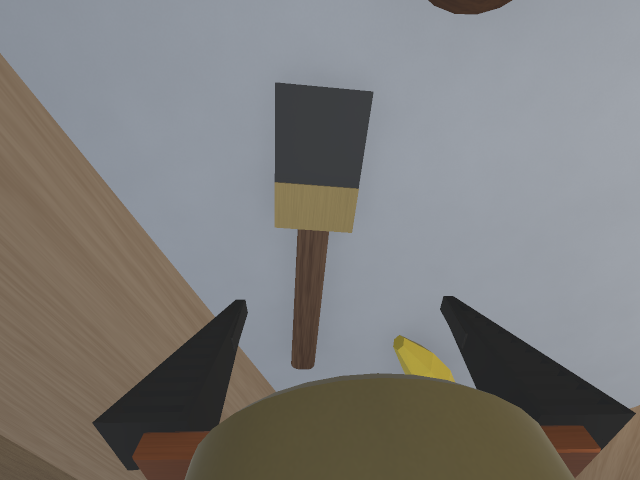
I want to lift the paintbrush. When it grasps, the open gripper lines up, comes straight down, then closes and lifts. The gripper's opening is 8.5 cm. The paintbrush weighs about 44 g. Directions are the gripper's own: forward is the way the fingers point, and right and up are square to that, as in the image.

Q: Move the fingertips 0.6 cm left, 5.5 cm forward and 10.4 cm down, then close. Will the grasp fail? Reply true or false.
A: false
